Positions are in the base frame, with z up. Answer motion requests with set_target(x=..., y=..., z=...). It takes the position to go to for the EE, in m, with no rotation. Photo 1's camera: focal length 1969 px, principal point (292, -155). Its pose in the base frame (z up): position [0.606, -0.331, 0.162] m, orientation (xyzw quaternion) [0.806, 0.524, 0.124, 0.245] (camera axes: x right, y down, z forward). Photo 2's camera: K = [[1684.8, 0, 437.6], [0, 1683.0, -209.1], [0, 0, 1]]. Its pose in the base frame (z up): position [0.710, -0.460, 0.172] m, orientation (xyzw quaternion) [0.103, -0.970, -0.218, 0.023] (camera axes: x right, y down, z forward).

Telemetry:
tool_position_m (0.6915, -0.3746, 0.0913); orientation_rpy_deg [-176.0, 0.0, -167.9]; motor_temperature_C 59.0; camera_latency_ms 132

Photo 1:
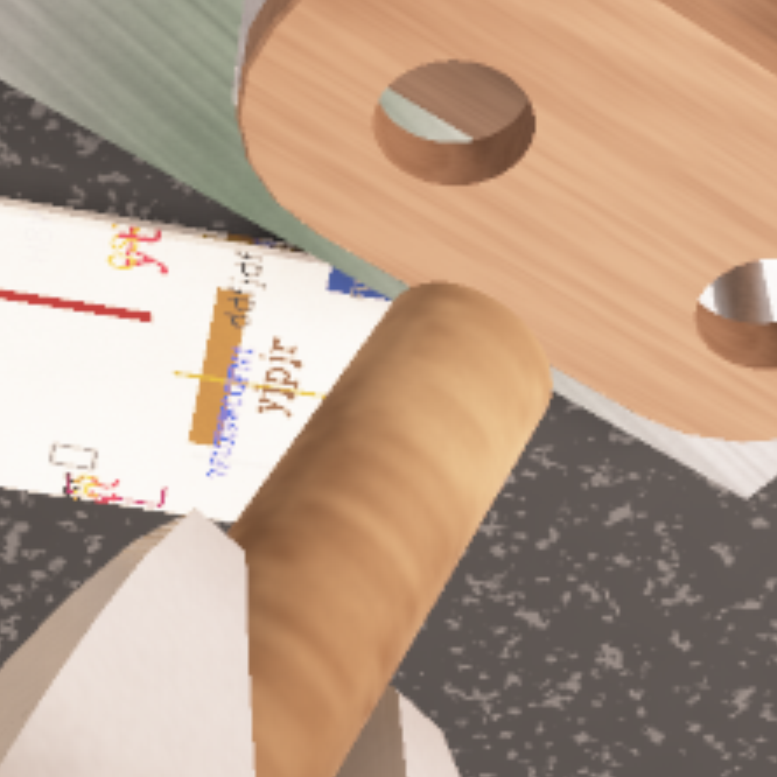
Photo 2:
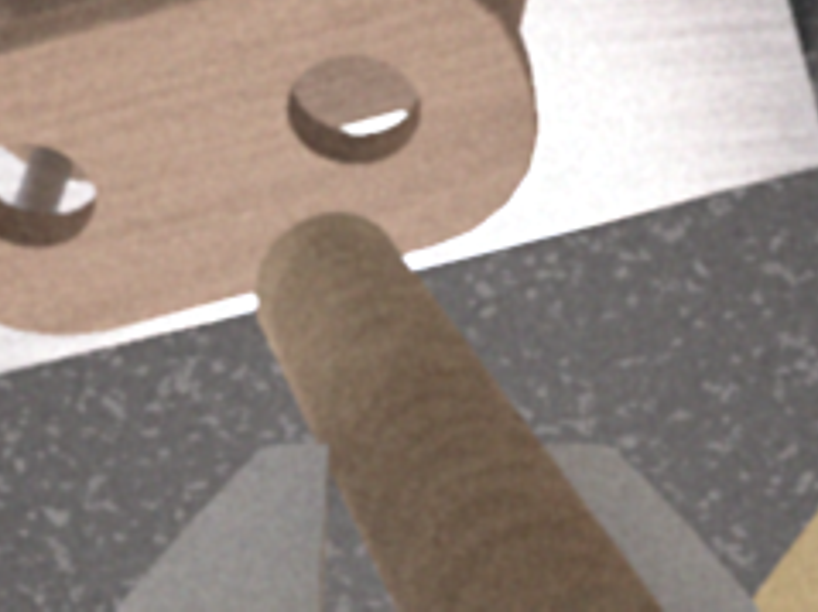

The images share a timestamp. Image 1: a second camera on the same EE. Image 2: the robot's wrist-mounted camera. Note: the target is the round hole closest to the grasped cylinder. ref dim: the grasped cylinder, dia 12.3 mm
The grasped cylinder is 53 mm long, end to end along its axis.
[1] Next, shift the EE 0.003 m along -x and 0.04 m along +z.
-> set_target(x=0.6885, y=-0.3746, z=0.1313)
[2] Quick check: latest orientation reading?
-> [-176.0, 0.0, -167.9]
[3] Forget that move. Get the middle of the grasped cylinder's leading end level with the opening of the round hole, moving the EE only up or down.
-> set_target(x=0.6915, y=-0.3746, z=0.0679)
